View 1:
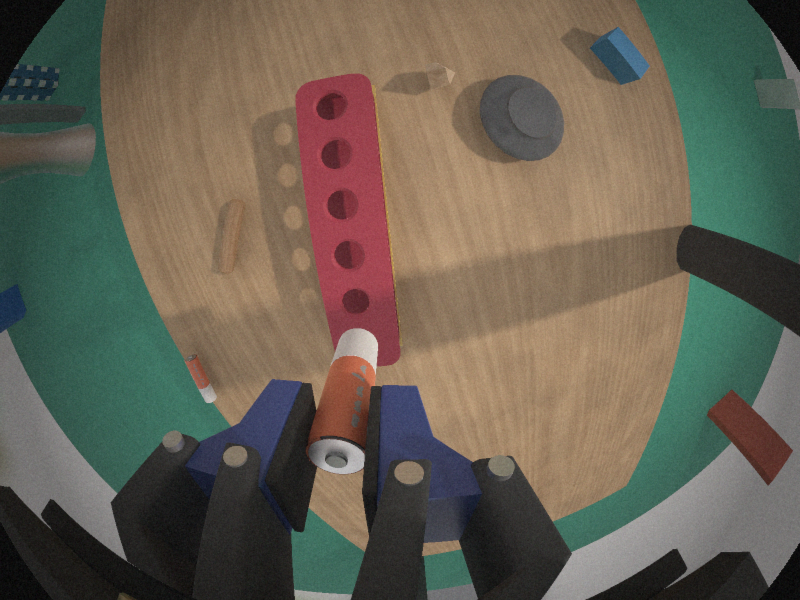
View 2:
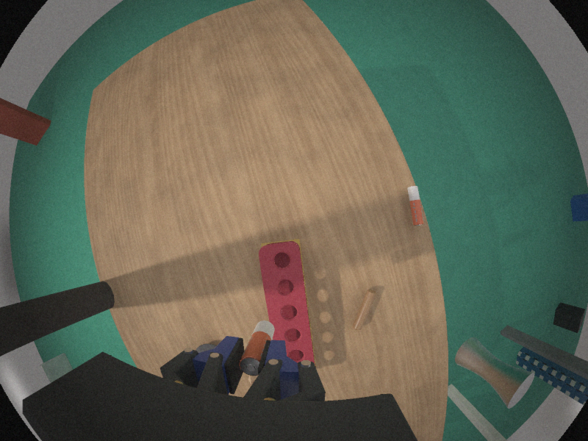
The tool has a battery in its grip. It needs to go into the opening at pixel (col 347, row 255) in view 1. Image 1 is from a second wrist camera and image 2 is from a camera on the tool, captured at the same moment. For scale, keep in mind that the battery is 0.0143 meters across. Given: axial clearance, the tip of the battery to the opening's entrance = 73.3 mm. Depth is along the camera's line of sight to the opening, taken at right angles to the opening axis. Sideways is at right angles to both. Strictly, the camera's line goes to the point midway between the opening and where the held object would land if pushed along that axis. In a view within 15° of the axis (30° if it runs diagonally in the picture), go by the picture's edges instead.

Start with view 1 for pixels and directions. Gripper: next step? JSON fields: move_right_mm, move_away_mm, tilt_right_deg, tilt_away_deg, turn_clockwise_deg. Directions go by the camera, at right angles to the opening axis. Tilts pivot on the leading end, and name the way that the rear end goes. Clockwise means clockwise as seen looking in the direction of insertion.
{"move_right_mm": -19.5, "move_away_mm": -9.4, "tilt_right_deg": 0, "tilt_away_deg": 0, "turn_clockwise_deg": 0}

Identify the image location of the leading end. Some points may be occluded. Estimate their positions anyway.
x=358, y=345

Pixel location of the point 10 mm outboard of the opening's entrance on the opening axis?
x=344, y=259

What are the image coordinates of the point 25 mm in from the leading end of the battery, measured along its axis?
x=349, y=388

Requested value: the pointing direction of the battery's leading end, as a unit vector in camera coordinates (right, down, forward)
[-0.04, -0.38, 0.92]

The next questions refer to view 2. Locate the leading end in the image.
x=265, y=328

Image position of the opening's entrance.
x=289, y=312

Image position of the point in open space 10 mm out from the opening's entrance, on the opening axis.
x=288, y=316

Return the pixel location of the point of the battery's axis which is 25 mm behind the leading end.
x=259, y=345

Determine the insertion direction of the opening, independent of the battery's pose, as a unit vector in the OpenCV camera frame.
[0.01, 0.02, 1.00]

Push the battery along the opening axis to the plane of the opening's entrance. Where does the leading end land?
x=276, y=298

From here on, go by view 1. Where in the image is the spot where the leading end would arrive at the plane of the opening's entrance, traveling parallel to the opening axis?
x=372, y=282
